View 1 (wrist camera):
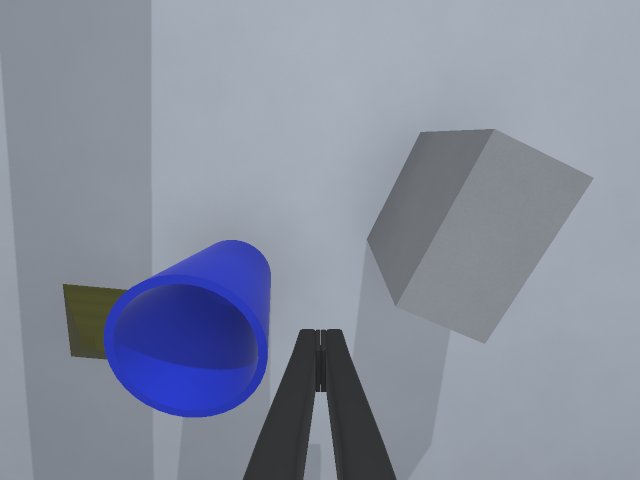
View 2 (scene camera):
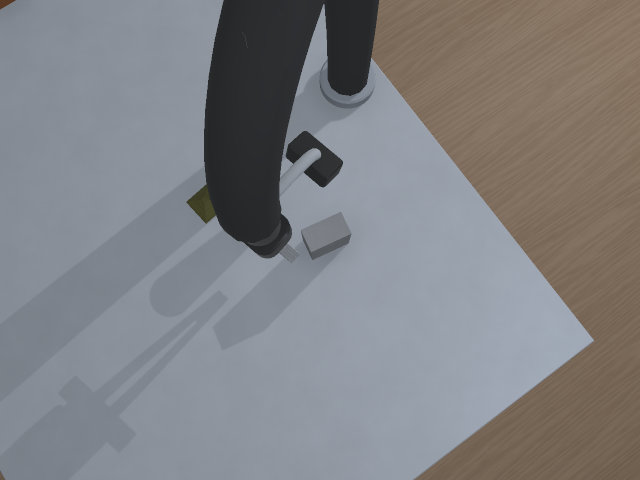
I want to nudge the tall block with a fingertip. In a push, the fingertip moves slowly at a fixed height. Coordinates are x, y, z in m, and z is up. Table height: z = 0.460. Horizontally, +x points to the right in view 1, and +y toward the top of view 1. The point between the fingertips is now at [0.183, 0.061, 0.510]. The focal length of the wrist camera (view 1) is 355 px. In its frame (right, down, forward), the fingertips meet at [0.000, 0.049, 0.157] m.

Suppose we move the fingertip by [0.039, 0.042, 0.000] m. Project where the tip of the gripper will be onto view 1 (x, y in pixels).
[416, 260]

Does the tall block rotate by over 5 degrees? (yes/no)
no

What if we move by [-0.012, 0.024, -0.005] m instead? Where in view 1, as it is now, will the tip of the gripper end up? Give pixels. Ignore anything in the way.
[292, 295]

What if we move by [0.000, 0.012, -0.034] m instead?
[321, 292]

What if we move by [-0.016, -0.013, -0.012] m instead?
[288, 358]

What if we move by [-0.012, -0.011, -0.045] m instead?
[300, 320]

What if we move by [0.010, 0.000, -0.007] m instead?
[342, 341]

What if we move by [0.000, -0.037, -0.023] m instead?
[321, 385]
